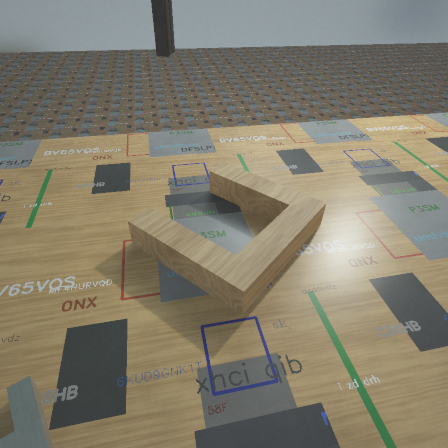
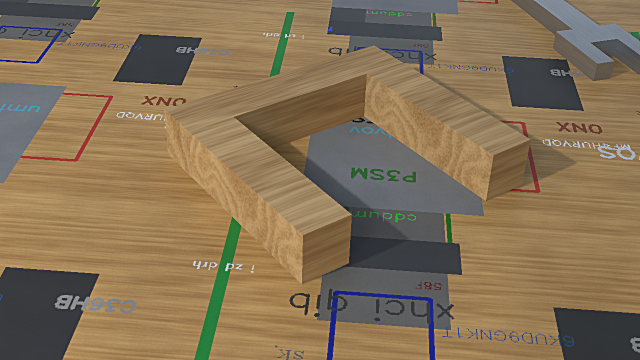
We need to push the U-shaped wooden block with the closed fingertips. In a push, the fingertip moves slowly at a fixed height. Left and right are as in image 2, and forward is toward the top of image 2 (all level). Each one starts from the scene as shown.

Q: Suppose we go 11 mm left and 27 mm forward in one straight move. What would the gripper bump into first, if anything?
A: Nothing

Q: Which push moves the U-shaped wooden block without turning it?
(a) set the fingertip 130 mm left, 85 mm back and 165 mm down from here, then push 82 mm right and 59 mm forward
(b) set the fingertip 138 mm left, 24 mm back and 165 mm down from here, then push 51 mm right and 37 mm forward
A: (b)

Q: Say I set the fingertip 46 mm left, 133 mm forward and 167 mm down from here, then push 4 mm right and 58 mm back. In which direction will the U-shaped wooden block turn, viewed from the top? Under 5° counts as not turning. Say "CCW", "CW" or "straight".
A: CW

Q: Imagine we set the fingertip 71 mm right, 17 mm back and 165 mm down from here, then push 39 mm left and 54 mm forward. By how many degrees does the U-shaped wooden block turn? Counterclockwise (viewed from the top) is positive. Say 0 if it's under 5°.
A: 12

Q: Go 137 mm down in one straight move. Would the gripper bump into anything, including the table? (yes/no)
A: no

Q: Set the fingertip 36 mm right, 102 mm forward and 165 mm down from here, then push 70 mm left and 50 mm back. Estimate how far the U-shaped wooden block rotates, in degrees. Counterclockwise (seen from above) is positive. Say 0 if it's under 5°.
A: 0

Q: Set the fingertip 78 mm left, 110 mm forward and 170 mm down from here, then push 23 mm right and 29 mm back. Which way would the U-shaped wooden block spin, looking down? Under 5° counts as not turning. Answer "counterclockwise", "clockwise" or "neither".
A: clockwise

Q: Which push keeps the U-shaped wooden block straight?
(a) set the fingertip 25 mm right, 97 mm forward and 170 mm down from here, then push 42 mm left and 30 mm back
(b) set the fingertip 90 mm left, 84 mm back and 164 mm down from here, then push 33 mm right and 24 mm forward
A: (a)

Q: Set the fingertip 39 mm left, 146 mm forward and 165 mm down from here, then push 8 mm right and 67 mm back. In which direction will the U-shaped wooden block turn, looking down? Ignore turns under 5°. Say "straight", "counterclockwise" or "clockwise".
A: clockwise

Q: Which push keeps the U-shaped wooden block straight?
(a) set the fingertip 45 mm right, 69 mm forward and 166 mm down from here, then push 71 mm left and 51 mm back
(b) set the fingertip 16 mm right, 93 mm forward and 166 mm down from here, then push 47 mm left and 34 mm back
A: (b)
